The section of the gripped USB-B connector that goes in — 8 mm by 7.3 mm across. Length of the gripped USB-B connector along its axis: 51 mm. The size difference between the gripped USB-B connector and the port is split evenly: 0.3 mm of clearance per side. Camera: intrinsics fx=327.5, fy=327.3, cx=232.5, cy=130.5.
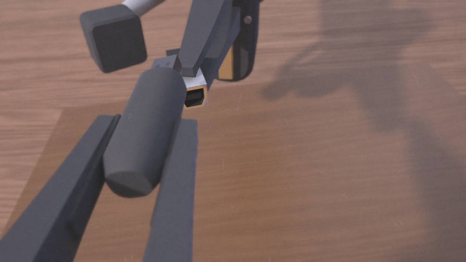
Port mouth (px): (193, 98)
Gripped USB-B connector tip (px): (170, 65)
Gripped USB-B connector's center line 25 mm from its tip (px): (154, 111)
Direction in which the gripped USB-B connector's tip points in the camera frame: [0.03, -0.66, 0.75]
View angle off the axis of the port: 38°
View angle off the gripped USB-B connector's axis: 33°
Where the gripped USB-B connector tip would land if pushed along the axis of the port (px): (168, 61)
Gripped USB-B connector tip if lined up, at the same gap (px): (195, 102)

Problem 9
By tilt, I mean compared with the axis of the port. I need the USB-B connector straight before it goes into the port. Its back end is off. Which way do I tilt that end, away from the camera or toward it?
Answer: Away from the camera.

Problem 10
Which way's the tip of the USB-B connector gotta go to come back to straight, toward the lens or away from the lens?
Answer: Toward

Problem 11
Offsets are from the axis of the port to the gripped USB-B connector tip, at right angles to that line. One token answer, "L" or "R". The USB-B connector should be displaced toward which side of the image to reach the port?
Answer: R

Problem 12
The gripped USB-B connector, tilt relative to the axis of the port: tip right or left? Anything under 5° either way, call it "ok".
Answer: Right

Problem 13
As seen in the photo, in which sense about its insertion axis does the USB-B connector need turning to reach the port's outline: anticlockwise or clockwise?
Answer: clockwise

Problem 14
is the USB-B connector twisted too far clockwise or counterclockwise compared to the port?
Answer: counterclockwise

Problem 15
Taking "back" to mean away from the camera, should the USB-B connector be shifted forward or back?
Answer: back

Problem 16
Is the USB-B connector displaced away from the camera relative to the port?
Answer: No
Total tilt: 19°
